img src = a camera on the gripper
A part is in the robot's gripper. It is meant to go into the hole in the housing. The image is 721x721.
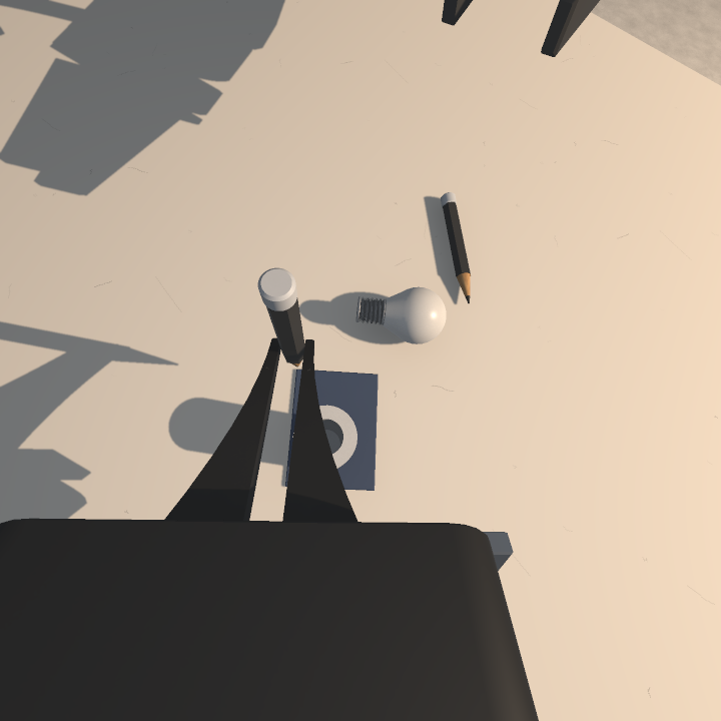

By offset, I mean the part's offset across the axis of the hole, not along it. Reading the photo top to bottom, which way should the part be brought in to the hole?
Toward the bottom
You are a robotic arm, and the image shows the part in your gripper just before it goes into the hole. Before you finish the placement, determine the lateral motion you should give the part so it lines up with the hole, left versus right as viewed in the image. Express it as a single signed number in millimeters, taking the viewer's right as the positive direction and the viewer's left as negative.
+15 mm
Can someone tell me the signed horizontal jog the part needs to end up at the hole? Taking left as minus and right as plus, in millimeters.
+15 mm
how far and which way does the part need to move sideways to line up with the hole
15 mm right
